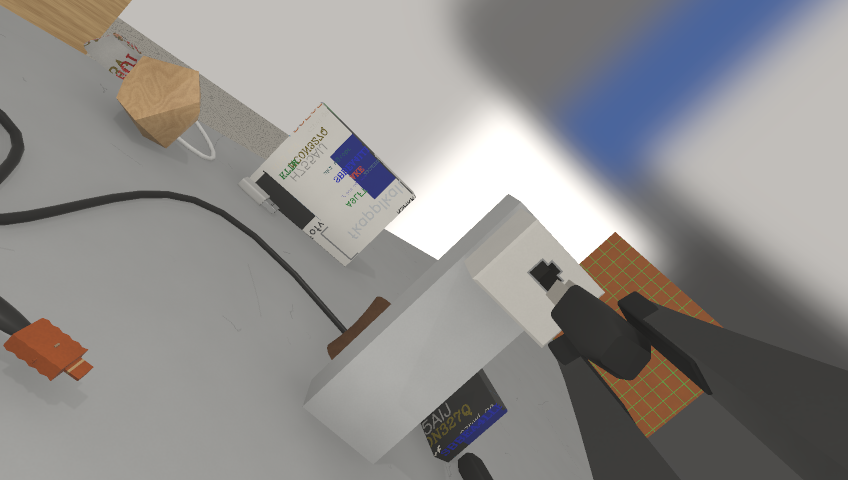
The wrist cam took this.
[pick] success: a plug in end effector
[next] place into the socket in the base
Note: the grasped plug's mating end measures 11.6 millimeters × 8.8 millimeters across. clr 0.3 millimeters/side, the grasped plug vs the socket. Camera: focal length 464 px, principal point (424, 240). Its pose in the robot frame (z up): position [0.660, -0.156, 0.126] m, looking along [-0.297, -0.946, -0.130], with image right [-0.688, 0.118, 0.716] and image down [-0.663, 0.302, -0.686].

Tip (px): (564, 295)
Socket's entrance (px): (545, 276)
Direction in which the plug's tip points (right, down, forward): [-0.04, -0.22, 0.97]
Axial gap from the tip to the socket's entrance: 28.2 mm
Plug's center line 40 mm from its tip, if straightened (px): (617, 350)
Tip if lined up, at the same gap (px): (570, 302)
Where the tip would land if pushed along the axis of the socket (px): (539, 270)

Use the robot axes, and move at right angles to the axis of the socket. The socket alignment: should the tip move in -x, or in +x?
-x

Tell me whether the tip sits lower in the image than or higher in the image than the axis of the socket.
Higher

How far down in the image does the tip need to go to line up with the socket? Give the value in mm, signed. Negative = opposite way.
2.6

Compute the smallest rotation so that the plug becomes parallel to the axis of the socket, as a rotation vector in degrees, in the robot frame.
[0, 0, 1]

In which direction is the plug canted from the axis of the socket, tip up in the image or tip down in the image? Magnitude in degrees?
Down, 1 deg

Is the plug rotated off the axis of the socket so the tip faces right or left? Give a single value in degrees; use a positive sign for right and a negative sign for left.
1

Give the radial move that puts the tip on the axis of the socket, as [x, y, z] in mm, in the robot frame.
[-3.6, 0.3, 0.0]

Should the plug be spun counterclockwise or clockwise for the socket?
Clockwise
